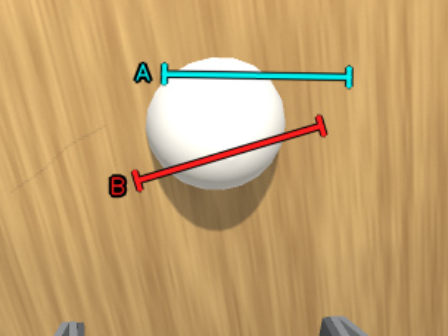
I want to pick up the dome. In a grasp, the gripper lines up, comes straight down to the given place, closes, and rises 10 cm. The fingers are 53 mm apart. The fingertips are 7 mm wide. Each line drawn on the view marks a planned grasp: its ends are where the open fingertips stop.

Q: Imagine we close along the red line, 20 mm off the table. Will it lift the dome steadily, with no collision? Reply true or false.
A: false
